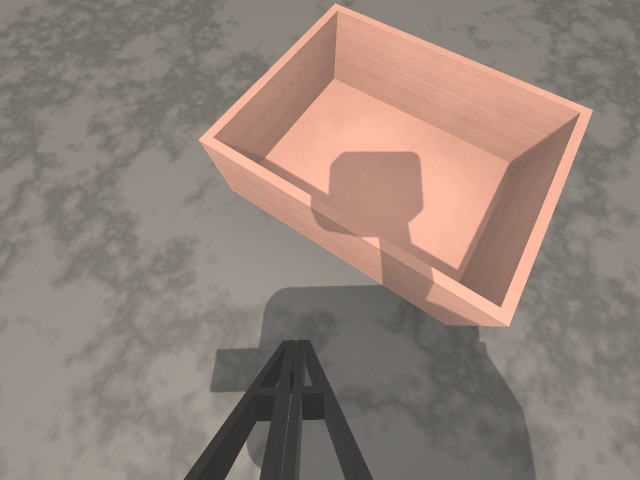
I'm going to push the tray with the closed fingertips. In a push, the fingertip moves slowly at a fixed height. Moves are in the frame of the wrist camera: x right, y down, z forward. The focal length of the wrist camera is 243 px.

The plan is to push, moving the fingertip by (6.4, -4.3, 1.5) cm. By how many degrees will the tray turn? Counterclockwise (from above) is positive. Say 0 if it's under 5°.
22
